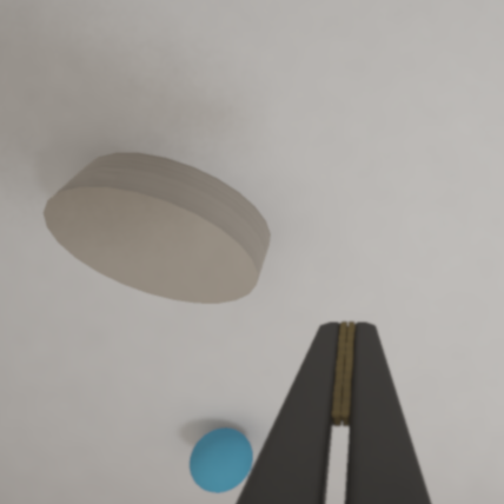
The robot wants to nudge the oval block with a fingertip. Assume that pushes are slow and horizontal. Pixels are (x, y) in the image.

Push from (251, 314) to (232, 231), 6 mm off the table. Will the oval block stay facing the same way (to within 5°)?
No.
